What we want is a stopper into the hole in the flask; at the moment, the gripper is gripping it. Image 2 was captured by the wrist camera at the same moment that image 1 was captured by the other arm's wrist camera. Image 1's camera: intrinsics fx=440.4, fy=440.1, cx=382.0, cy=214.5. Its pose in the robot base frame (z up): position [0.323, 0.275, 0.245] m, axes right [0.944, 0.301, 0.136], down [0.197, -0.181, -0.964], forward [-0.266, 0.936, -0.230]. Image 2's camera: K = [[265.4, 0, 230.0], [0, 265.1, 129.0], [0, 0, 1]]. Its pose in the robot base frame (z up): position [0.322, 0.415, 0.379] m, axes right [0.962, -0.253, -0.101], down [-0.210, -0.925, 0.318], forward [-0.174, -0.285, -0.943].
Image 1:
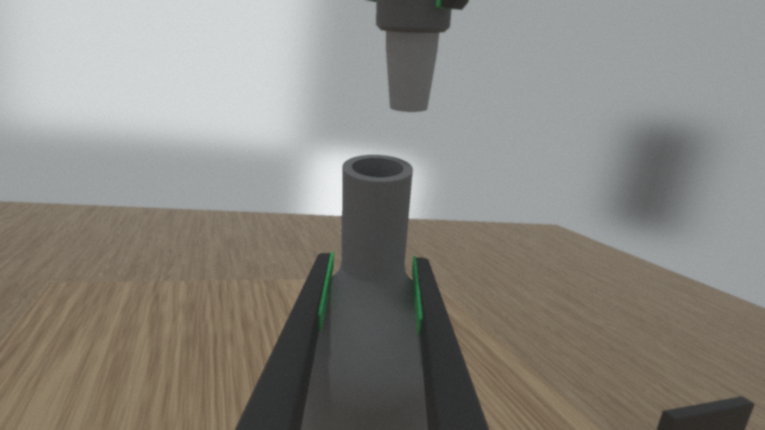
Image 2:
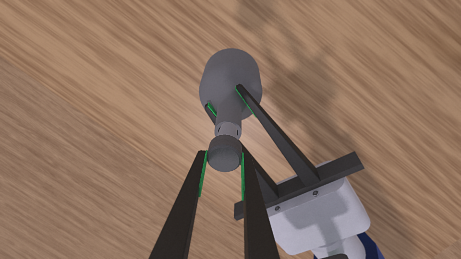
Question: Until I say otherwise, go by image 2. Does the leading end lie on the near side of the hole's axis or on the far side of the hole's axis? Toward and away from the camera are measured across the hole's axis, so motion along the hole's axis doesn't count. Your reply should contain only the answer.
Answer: Near side
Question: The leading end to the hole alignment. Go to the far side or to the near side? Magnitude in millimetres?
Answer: 10.3 mm to the far side
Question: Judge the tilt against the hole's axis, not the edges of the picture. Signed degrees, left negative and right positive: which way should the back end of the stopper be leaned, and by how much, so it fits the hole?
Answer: +3°
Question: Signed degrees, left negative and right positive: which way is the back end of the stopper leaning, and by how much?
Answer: -3°
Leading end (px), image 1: (408, 108)
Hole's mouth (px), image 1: (377, 167)
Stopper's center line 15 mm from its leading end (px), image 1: (412, 38)
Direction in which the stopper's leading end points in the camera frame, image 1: [-0.03, 0.90, 0.43]
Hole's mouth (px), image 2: (227, 132)
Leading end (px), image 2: (228, 129)
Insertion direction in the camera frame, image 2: [0.03, -0.55, 0.83]
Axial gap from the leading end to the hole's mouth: 11.7 mm
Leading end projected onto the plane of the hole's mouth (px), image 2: (229, 117)
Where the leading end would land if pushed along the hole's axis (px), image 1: (404, 155)
